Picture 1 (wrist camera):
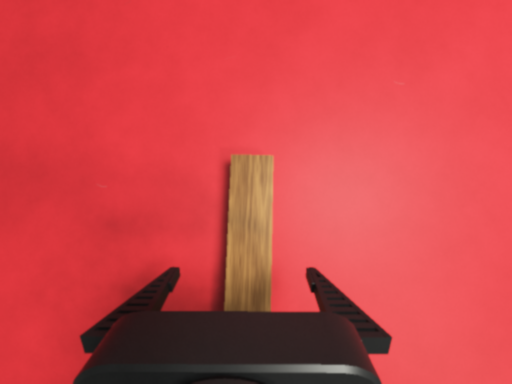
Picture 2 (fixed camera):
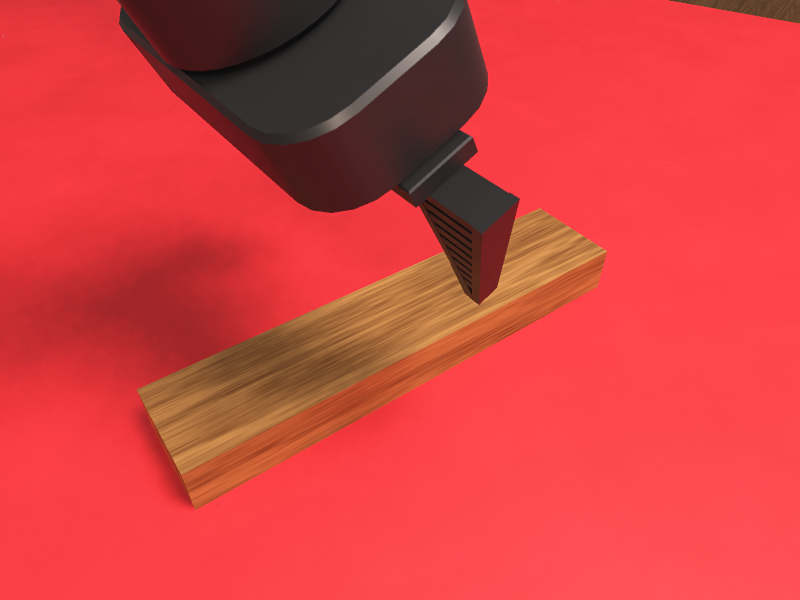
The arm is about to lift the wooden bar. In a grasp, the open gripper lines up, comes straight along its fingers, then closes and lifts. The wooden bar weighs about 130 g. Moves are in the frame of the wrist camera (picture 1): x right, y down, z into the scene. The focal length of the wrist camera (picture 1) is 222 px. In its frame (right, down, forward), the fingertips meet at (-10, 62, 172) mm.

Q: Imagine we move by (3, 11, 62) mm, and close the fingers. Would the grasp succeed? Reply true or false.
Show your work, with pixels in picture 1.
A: Open fingertips: (203, 261) and (295, 261)
Their height above the table: 8 mm
Way in: clear.
The fingers overlap it by 18 mm from their tips.
Width at the pads: 44 mm
Once gripped, the pads press on it head-on.
Weight: about 130 g
Center of mass: (249, 255)
The pads can hold that.
Answer: true

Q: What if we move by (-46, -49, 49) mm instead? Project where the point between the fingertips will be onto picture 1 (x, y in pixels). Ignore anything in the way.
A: (199, 205)

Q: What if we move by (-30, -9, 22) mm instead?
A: (210, 251)

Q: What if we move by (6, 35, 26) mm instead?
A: (251, 300)
